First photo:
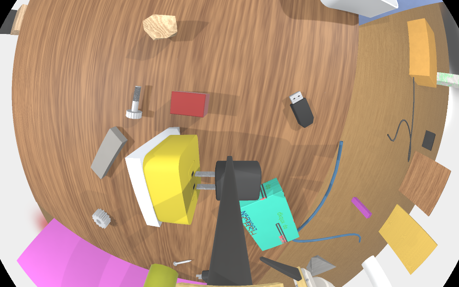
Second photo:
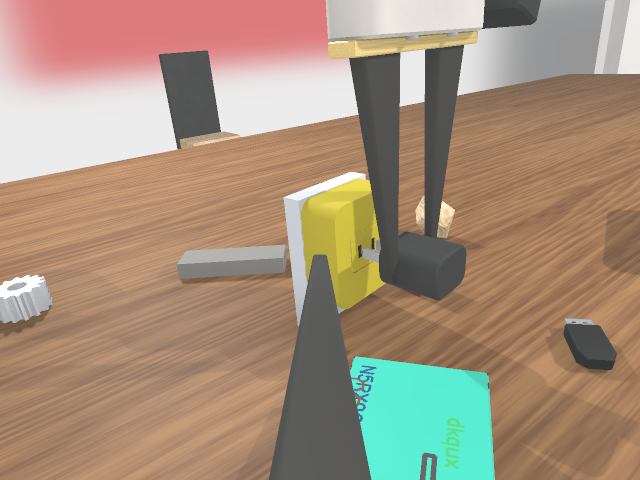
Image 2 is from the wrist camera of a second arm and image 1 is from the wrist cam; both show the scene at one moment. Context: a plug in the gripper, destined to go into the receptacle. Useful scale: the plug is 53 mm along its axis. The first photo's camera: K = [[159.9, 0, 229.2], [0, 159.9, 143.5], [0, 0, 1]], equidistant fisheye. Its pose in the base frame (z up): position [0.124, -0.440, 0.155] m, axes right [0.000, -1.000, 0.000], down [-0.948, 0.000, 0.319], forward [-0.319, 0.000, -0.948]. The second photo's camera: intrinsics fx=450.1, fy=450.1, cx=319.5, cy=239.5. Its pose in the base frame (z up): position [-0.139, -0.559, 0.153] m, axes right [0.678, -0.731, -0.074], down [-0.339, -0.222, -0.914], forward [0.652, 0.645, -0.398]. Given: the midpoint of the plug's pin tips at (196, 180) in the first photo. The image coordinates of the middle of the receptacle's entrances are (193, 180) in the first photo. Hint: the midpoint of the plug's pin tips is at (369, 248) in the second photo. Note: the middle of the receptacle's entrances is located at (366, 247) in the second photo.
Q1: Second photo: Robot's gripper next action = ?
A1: It's lined up and straight, so slide it straight in.
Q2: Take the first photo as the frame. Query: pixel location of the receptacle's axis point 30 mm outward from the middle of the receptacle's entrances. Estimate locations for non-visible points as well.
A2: (228, 180)
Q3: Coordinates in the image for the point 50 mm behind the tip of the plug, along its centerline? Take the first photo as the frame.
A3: (255, 180)
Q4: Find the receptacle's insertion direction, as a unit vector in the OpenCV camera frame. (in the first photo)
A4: [-1.00, 0.00, 0.00]
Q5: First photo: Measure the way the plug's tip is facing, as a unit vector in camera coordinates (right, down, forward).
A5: [-1.00, 0.00, 0.00]
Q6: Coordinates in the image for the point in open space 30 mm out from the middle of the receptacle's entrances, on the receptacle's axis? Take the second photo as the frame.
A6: (410, 260)
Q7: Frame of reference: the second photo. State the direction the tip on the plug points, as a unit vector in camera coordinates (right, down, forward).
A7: [-0.73, -0.22, 0.65]
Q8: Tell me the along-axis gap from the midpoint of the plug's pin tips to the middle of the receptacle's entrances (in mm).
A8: 2.3 mm
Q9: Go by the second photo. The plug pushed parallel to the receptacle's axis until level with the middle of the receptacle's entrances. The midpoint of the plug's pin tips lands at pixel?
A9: (366, 247)
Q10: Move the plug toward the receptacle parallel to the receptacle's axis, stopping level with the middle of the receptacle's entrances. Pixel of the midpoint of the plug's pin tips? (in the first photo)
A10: (193, 180)
